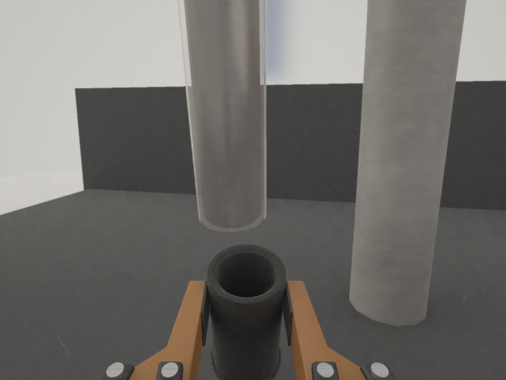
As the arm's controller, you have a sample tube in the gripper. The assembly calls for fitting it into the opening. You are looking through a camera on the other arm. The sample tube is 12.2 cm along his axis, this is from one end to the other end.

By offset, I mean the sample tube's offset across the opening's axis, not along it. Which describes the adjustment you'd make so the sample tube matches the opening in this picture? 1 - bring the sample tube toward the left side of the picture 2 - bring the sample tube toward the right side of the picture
2

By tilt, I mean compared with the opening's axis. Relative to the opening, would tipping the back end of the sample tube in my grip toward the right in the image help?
Yes

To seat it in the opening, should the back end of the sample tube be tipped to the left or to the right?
right

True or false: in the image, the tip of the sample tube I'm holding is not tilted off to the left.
True

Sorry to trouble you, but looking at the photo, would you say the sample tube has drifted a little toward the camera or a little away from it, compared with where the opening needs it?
toward

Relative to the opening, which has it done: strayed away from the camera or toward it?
toward

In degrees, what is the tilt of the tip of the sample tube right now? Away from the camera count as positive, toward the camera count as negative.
-7°

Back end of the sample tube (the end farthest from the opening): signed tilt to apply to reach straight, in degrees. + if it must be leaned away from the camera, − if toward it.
-7°
